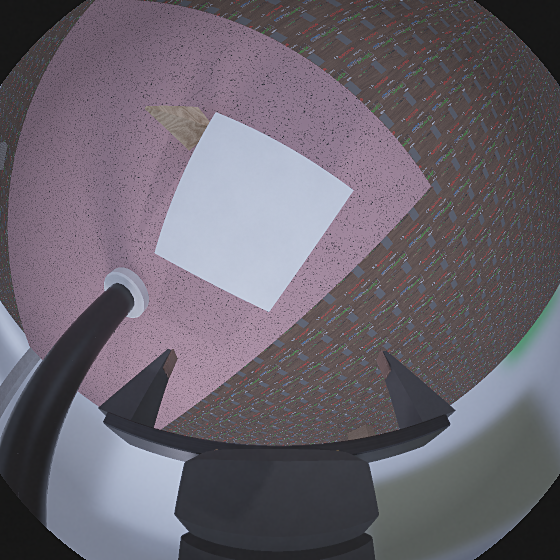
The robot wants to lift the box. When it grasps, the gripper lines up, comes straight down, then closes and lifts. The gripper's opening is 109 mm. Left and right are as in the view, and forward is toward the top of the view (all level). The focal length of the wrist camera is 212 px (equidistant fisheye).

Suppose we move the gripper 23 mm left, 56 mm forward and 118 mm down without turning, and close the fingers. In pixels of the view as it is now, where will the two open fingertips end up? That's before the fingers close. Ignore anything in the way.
(193, 209) and (312, 207)

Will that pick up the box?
No.
